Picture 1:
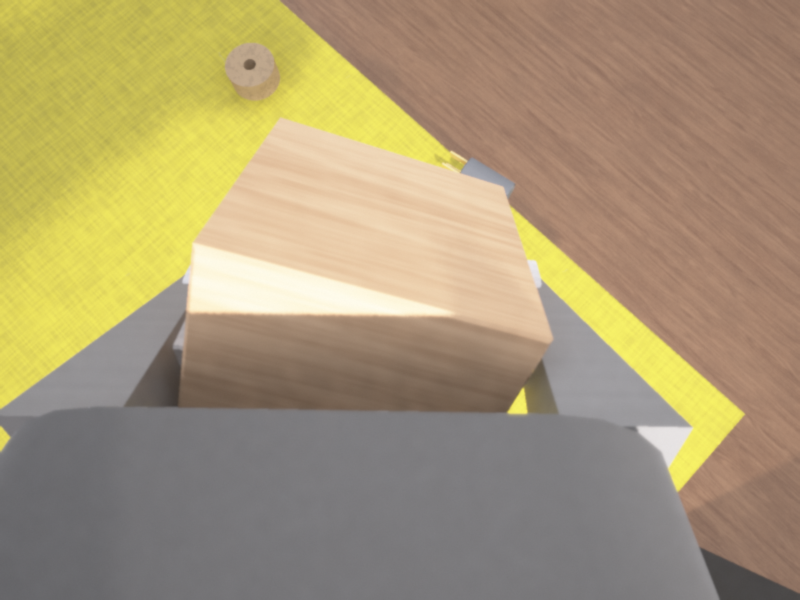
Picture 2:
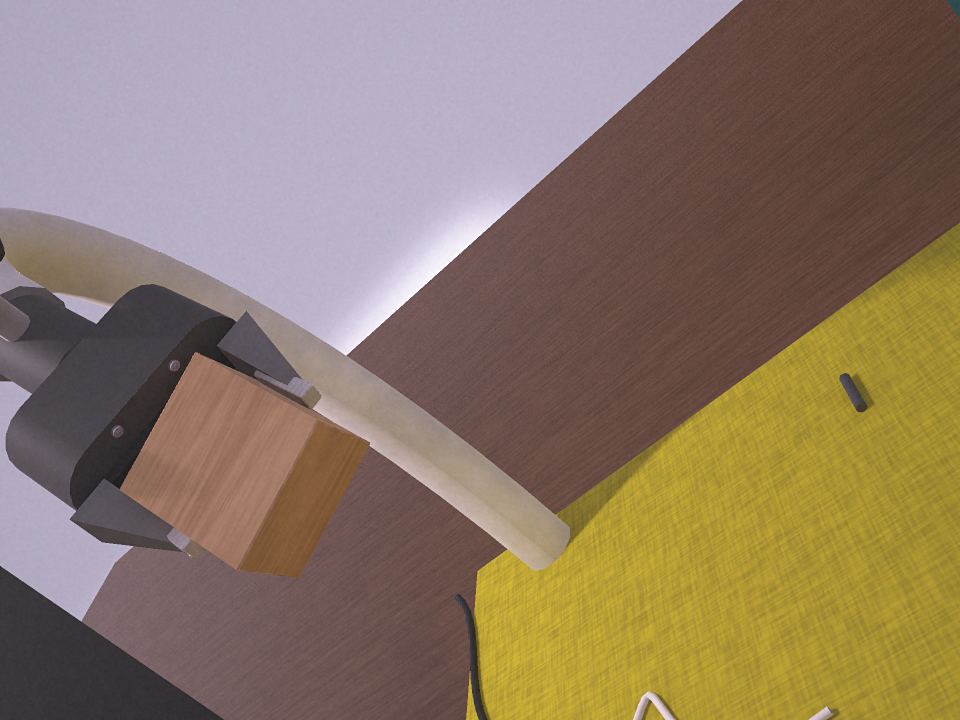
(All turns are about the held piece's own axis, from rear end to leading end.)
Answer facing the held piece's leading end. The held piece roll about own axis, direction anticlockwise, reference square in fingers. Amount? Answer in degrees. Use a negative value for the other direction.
+17
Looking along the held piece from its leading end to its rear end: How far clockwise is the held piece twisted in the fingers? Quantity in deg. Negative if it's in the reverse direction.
-17
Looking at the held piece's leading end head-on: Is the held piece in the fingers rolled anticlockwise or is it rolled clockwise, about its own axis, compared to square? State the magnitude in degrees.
17 degrees anticlockwise
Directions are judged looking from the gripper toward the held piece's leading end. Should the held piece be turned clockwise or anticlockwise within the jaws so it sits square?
anticlockwise
